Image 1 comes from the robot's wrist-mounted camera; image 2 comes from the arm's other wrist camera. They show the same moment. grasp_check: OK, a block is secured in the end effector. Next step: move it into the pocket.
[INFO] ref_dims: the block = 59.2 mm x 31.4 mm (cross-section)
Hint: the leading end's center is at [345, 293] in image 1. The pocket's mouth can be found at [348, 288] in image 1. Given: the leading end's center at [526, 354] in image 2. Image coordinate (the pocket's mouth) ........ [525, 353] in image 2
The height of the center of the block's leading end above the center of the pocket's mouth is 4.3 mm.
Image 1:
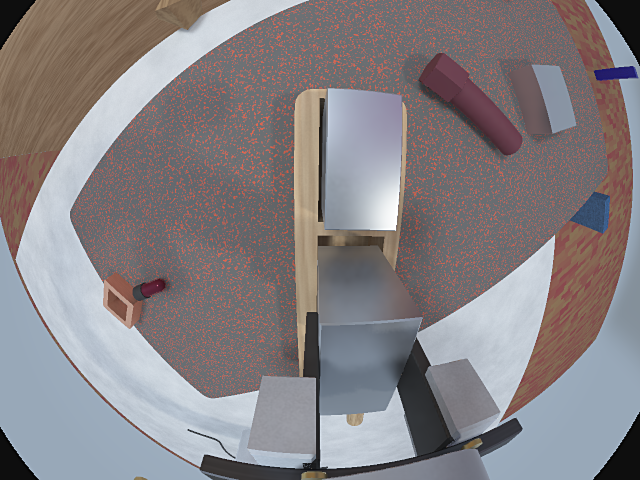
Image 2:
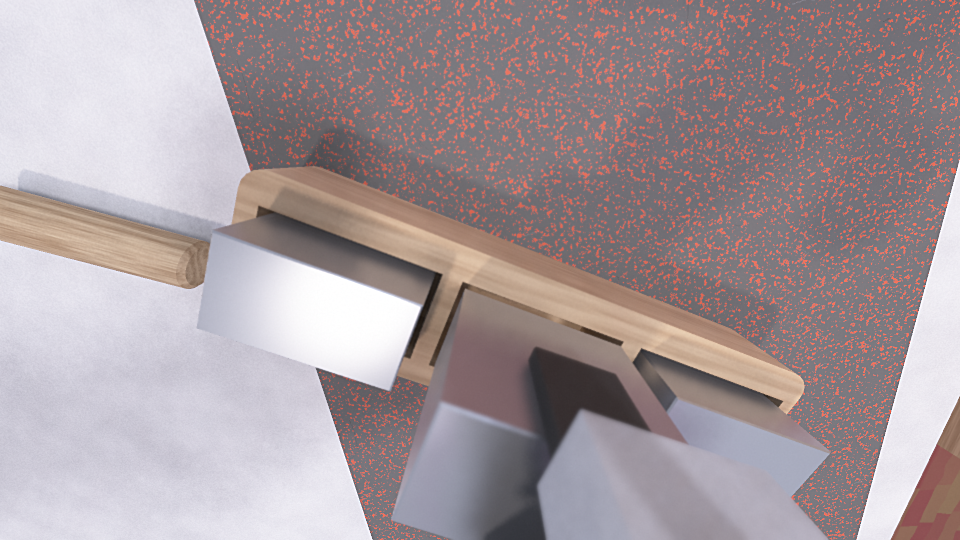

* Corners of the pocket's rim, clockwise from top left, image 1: [317, 235], [384, 236], [371, 328], [316, 329]
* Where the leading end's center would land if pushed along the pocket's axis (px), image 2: [525, 348]
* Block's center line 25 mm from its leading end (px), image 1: [350, 321]
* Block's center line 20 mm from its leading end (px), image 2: [532, 388]
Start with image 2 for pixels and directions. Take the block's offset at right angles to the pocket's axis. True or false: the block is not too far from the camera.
True
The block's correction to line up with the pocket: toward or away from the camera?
Away
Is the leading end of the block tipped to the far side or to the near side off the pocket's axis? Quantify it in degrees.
1° to the far side
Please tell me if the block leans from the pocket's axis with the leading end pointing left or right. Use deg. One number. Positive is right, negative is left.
2
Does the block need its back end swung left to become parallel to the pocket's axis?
No
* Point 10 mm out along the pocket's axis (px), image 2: [528, 368]
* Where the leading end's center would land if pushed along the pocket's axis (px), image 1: [344, 289]
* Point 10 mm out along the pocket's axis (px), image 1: [350, 297]
